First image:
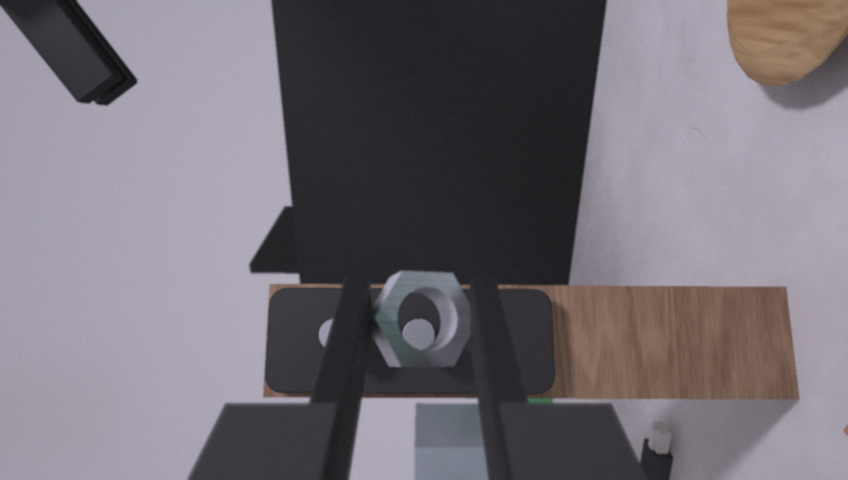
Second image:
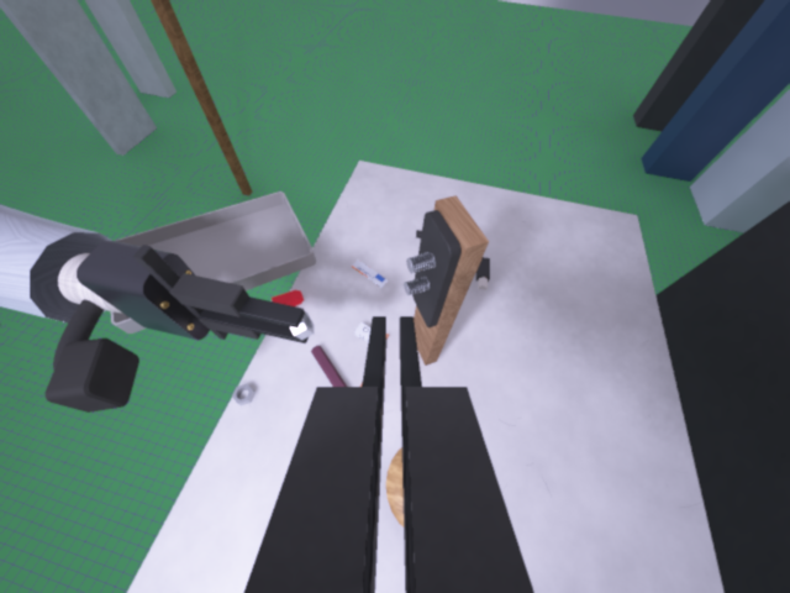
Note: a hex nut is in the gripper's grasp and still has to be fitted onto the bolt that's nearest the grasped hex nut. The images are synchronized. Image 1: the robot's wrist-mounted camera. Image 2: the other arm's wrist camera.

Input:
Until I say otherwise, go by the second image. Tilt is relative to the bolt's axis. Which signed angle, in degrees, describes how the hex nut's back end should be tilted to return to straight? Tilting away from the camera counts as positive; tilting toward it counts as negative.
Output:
-15°
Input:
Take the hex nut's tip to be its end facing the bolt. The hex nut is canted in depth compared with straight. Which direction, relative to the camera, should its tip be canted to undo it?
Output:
Away from the camera
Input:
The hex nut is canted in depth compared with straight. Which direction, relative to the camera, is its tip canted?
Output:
Toward the camera
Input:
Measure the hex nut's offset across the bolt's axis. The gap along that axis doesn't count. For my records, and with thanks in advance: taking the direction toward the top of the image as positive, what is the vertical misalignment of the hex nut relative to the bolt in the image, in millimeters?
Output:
-0.8 mm
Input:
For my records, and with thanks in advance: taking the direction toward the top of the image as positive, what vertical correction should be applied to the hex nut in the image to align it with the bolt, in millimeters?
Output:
+0.8 mm
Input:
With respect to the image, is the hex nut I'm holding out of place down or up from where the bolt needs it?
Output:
down
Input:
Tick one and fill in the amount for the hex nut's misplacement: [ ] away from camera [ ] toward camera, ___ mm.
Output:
Toward camera, 1.4 mm
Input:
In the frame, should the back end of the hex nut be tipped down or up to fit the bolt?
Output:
up
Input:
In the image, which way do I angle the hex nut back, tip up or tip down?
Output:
Tip down
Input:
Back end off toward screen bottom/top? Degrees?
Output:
Toward screen bottom, 10°
